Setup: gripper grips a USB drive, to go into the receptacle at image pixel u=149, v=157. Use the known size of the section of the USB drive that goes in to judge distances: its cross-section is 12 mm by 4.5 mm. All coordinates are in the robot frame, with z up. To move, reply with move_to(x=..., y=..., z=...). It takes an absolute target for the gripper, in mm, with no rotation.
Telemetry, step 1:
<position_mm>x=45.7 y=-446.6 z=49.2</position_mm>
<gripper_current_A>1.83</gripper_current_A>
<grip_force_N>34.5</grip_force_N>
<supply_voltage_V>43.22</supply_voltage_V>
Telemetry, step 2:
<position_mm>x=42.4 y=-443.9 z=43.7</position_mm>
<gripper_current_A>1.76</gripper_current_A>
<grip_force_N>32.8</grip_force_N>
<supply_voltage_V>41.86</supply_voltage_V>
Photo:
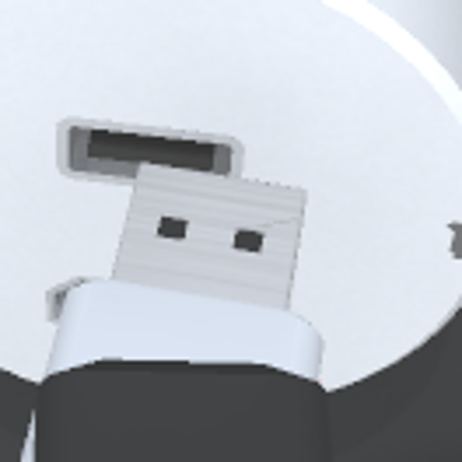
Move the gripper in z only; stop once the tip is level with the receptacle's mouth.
move_to(x=42.4, y=-443.9, z=37.8)
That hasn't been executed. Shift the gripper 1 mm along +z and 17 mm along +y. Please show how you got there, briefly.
Now at x=42.4 y=-443.9 z=43.7
Move by x=0.0 y=17.0 z=1.0
x: 42.4 + 0.0 = 42.4
y: -443.9 + 17.0 = -426.9
z: 43.7 + 1.0 = 44.7
So: move_to(x=42.4, y=-426.9, z=44.7)
